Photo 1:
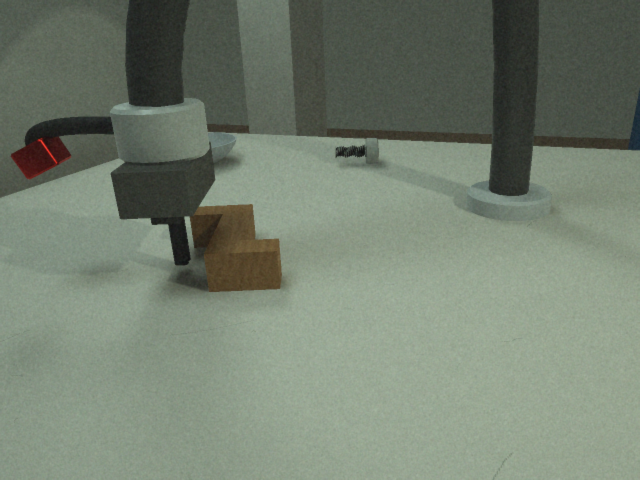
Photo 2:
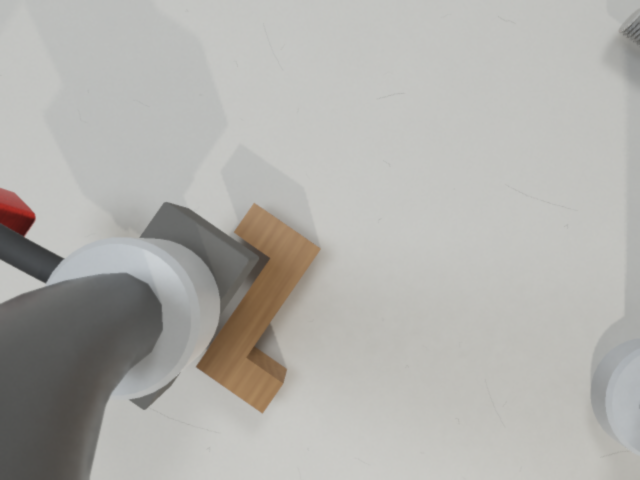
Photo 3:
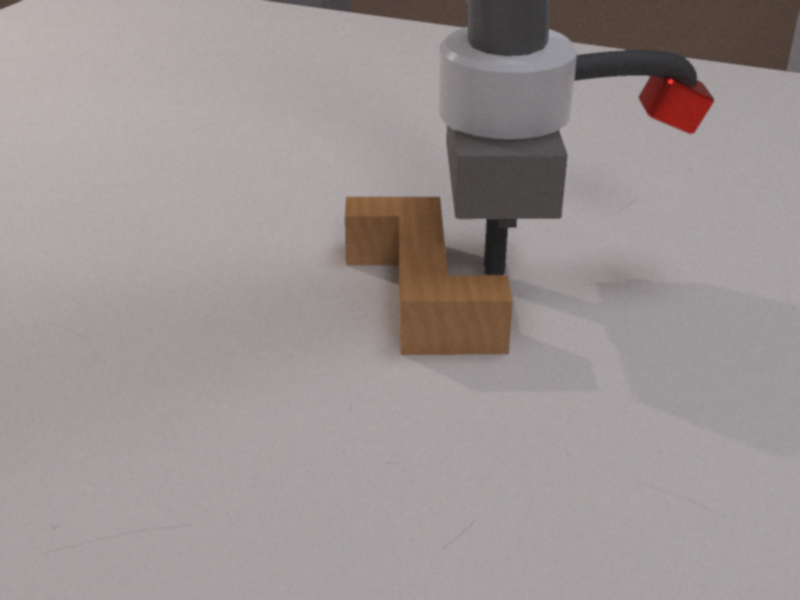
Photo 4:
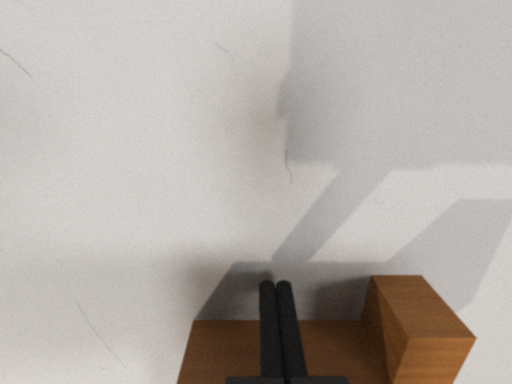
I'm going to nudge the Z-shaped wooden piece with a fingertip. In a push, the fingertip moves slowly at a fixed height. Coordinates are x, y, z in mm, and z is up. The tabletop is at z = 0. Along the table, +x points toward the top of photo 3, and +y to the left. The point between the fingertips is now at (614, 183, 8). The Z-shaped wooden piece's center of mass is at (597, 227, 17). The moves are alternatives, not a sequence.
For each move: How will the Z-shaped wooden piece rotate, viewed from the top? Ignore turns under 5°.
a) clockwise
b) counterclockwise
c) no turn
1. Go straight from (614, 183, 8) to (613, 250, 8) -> b
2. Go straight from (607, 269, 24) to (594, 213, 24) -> c
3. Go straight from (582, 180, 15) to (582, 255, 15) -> a
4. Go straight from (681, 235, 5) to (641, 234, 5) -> c
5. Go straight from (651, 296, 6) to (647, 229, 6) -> a
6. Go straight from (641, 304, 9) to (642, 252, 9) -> a
